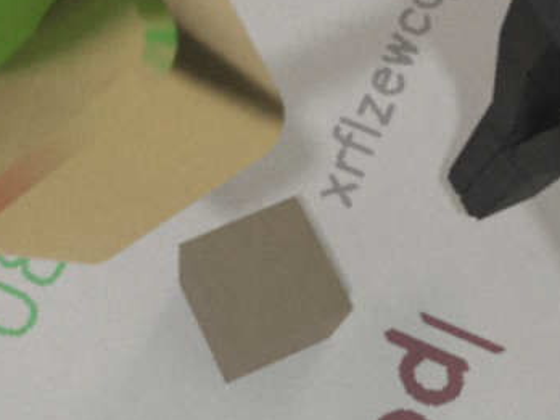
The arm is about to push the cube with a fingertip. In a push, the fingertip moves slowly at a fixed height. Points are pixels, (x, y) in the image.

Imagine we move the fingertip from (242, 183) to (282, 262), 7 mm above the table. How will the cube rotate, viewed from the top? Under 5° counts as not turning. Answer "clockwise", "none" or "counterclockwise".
clockwise
